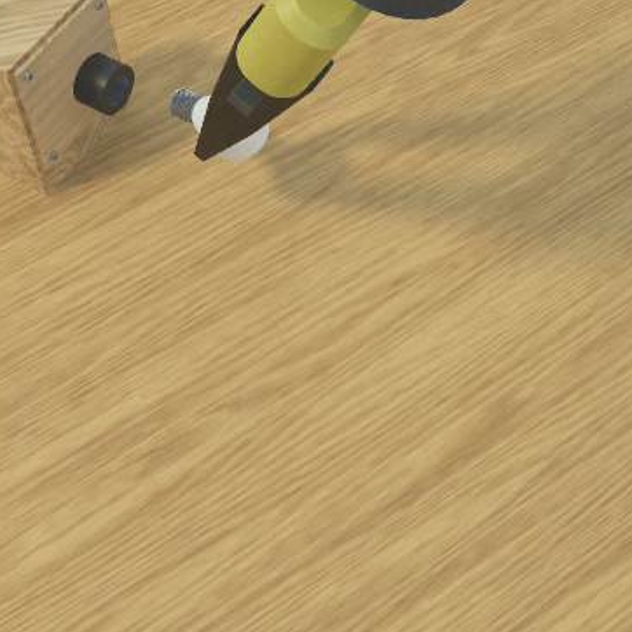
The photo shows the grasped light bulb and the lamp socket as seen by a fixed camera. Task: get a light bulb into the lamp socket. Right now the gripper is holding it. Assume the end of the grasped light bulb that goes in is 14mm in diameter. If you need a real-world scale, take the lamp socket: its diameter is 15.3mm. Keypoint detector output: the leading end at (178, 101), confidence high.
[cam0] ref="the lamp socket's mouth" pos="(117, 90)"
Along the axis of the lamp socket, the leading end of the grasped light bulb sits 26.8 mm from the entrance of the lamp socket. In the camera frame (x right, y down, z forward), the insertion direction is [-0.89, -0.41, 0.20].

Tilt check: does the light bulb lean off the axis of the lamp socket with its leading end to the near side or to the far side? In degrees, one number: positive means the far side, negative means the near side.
10.3
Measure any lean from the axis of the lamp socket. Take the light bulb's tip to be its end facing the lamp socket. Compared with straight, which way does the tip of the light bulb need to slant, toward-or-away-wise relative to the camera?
Toward the camera
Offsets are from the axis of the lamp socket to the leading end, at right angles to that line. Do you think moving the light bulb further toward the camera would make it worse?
No
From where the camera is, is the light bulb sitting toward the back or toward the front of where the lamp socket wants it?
back
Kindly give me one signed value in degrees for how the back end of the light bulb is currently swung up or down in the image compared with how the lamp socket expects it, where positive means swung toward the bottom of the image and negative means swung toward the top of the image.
-1.5°
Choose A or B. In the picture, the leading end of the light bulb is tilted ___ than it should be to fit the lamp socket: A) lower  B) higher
A
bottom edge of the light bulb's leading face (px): (172, 115)
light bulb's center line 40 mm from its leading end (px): (248, 131)
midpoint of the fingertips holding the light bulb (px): (222, 128)
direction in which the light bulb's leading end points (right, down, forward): [-0.85, -0.37, 0.38]
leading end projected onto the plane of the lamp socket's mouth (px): (129, 78)
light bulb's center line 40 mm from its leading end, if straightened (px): (254, 136)
